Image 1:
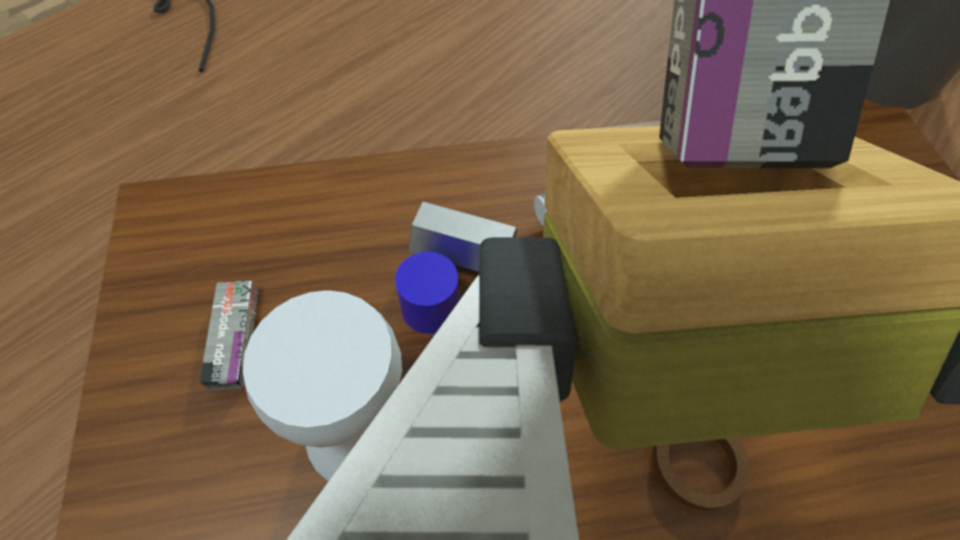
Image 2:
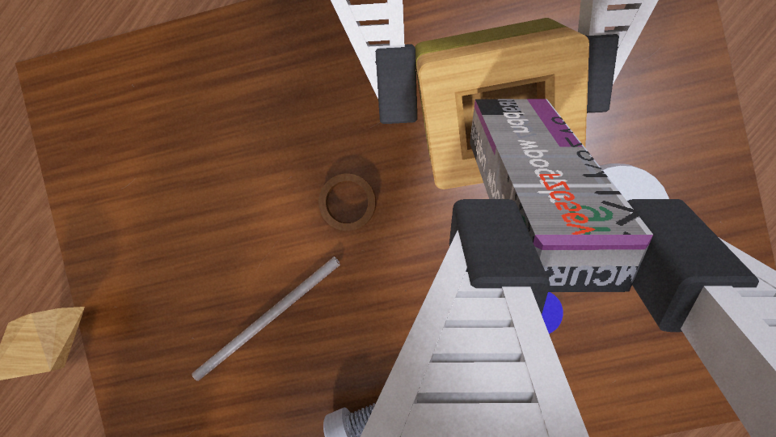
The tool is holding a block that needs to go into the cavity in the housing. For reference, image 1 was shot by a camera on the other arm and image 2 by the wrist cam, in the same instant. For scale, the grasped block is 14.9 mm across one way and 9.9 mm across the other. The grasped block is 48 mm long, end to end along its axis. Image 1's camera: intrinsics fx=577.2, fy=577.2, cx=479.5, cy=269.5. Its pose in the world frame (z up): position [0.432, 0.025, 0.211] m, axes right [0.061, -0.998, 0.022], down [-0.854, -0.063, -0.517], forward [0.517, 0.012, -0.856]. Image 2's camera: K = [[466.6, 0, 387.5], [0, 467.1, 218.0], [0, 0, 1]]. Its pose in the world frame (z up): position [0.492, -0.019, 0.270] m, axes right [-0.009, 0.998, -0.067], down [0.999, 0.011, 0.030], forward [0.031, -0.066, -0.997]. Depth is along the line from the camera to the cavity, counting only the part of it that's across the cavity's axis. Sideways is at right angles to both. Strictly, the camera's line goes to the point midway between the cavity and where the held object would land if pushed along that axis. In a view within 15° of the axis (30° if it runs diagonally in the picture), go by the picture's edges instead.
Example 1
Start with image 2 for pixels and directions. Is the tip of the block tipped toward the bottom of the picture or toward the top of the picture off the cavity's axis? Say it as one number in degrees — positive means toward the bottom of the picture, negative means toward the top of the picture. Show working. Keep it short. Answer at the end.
Tip at [506, 120]
30 mm back along its center line: [547, 195]
If it were straight, that would be at [547, 182]
The difference has a component of 13.1 px toward the bottom of the picture
At about 5.68 px/mm, that's 13.1 / 5.68 = 2.3 mm
Its back end leans asin(2.3 / 30) = 4° that way, so its tip points toward the top of the picture
Answer: -4
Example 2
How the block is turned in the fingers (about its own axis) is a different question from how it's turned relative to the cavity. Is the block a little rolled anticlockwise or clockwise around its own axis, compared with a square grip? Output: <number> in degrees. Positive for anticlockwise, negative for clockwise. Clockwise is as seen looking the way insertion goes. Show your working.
Across its tip, its midline runs from [475, 119] to [536, 120]
Square in the fingers, that would run from [475, 119] to [536, 120]
So it's rolled about 0°
Answer: 0
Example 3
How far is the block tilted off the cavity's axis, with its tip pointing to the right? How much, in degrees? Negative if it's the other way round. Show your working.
Tip at [506, 120]
30 mm back along its center line: [547, 195]
If it were straight, that would be at [547, 182]
The difference has a component of 2.0 px to the right
At about 6.25 px/mm, that's 2.0 / 6.25 = 0.3 mm
Its back end leans asin(0.3 / 30) = 1° that way, so its tip points to the left
Answer: -1
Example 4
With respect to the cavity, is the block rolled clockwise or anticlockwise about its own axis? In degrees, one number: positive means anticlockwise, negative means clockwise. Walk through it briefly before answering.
Across its tip, its midline runs from [475, 119] to [536, 120]
Matched to the cavity, that would run from [475, 125] to [537, 114]
So it's rolled about 11° clockwise
Answer: -11
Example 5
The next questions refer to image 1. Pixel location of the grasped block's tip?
[743, 157]
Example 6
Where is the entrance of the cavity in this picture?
[742, 162]
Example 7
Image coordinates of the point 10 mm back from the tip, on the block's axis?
[762, 51]
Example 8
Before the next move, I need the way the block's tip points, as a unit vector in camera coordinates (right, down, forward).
[0.02, 0.91, 0.42]
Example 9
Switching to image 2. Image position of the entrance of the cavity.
[506, 119]
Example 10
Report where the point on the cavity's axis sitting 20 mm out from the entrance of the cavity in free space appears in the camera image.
[530, 156]
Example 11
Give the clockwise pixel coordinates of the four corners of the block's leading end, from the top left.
[478, 101], [540, 101], [533, 137], [473, 137]
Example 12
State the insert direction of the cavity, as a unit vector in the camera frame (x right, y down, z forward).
[0.00, -0.51, 0.86]
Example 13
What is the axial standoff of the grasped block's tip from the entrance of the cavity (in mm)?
0.5 mm
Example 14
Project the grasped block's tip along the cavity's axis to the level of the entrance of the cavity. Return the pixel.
[505, 119]
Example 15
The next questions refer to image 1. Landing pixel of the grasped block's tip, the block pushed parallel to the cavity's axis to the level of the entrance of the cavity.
[742, 162]
